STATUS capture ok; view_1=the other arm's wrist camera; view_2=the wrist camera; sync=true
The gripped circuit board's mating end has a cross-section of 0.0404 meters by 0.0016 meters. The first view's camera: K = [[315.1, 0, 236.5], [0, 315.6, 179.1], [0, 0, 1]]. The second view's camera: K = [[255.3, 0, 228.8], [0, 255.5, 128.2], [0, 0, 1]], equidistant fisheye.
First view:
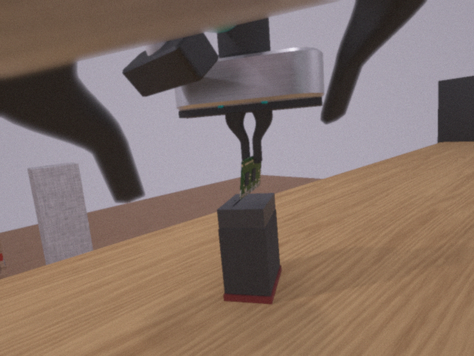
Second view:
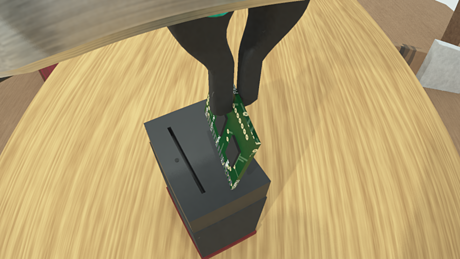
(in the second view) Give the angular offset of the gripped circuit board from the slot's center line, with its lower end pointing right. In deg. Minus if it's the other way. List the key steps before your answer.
Lower end at (218, 146)
30 mm back along its center line: (234, 97)
If it were straight, that would be at (216, 94)
The difference has a component of 17.6 px right
At about 2.97 px/mm, that's 17.6 / 2.97 = 5.9 mm
Its tail end leans asin(5.9 / 30) = 11° that way, so its lower end points left
So: -11

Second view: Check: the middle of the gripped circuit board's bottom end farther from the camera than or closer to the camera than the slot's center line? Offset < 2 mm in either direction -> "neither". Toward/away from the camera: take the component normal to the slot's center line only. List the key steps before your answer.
The second view: lower end at (218, 146), slot at (184, 157)
The first view: lower end at (250, 191), slot at (238, 200)
Let g be the gap along the axis, d the offset away from the second view's camera, and s the offset to the right in the second view
s ≈ 15.4 mm
In the second view it looks 1.2 mm out along the axis: 0.56 g + 0.82 d - 0.1 s = 1.2
In the first view it looks 6.8 mm out along the axis: 0.97 g + 0.18 d - 0.13 s = 6.8
Solving: g = 9.7 mm, d = -3.3 mm
So: Closer

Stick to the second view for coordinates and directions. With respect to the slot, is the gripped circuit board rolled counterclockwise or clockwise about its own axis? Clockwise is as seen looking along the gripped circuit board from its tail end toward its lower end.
Clockwise

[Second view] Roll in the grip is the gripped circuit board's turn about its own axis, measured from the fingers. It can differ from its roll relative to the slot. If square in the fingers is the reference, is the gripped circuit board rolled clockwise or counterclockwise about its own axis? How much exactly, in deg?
Clockwise, 11°

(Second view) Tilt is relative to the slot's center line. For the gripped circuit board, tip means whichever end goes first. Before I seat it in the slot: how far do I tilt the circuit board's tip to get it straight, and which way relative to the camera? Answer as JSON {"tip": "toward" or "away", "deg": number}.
{"tip": "toward", "deg": 3}

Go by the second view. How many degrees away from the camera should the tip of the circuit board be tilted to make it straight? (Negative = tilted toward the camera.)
-3°

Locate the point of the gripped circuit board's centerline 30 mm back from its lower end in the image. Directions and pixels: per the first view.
(252, 158)

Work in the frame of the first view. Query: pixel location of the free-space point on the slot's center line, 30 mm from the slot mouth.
(235, 168)

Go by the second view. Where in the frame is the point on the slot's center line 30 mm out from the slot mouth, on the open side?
(174, 112)

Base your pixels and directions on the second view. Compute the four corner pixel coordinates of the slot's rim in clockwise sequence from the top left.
(167, 127), (170, 126), (205, 192), (201, 193)

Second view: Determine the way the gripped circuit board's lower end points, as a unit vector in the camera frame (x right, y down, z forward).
[-0.22, 0.60, 0.77]

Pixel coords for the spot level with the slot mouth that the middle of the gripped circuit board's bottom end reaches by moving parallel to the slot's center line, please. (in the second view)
(218, 158)

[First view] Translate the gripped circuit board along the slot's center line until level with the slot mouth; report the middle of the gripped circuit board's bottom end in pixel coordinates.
(251, 202)

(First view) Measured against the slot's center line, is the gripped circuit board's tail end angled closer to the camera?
Yes

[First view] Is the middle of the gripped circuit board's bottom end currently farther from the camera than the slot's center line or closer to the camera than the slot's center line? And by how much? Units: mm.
Closer, 11.4 mm

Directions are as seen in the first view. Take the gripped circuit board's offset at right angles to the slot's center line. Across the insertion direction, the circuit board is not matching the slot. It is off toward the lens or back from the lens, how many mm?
Toward the lens, 11.4 mm.
